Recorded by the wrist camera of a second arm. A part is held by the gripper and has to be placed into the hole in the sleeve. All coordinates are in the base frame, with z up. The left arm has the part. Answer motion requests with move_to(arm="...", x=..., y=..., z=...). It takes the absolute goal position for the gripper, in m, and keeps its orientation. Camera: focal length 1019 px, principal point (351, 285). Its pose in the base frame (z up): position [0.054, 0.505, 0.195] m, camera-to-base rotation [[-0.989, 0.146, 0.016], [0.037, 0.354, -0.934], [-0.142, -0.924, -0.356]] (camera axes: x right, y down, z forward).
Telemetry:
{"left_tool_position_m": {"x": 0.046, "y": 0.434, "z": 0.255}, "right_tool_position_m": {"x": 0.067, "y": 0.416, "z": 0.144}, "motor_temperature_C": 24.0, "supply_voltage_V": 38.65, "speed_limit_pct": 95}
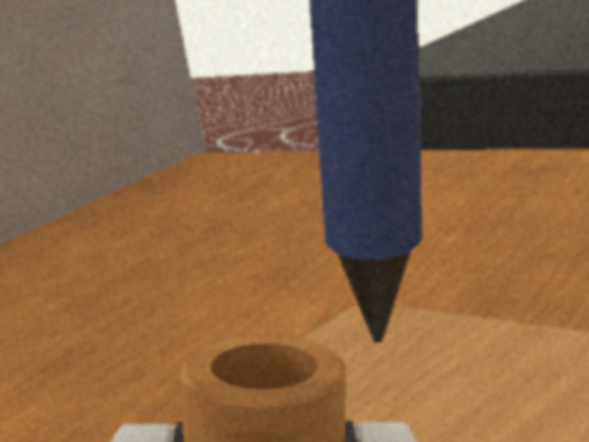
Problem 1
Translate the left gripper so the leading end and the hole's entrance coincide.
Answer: move_to(arm="left", x=0.056, y=0.435, z=0.255)
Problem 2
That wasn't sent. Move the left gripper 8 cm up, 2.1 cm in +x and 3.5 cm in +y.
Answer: move_to(arm="left", x=0.067, y=0.469, z=0.335)
